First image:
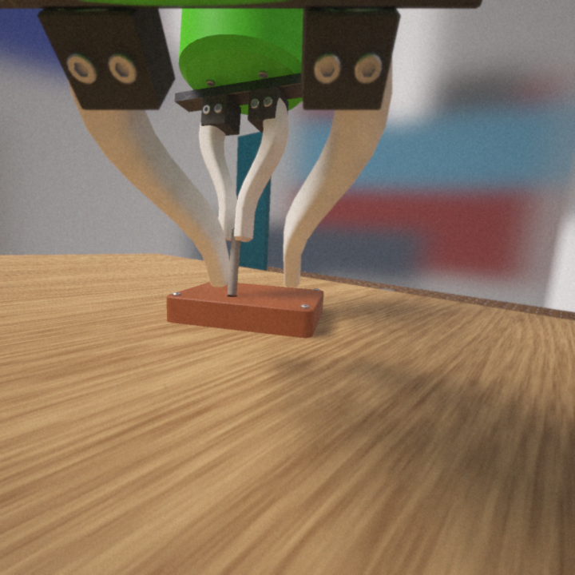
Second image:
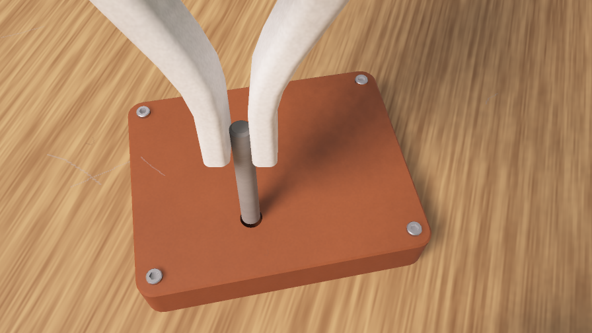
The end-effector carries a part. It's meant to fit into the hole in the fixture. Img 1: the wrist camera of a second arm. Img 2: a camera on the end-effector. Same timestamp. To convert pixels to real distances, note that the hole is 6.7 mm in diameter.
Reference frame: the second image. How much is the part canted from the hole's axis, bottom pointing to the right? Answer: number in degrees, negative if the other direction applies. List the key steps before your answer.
Bottom at (251, 217)
30 mm back along its center line: (243, 155)
If it were straight, that would be at (245, 165)
The difference has a component of 0.2 px to the left
At about 3.94 px/mm, that's 0.2 / 3.94 = 0.1 mm
Its top leans asin(0.1 / 30) = 0° that way
=> 0
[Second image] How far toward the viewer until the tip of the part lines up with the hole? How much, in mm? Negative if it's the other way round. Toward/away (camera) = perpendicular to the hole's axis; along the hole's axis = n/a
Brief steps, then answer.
The second image: bottom at (251, 217), hole at (251, 217)
The first image: bottom at (232, 295), hole at (232, 296)
Let g be the gap along the axis, d the offset away from the second image's camera, and s the offset to the right in the second image
s ≈ 0.0 mm
In the second image it looks 0.1 mm out along the axis: 0.44 g + 0.9 d = 0.1
In the first image it looks 0.3 mm out along the axis: 0.98 g + 0.18 d - 0.08 s = 0.3
Solving: g = 0.3 mm, d = 0.0 mm
=> 0.0
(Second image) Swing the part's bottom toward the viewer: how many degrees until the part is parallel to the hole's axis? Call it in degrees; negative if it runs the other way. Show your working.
If it were straight, the part would be seen about 26° from end-on
It's seen about 32° from end-on
Its top leans 32 - 26 = 6° away from the viewer, so its bottom points toward the viewer
=> -6
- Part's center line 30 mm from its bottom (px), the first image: (235, 246)
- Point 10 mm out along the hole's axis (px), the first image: (232, 279)
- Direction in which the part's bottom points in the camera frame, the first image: [-0.08, 0.99, 0.06]
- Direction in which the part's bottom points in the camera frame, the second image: [0.00, 0.61, 0.79]
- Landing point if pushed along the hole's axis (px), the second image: (251, 217)
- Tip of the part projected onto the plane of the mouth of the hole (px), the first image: (232, 296)
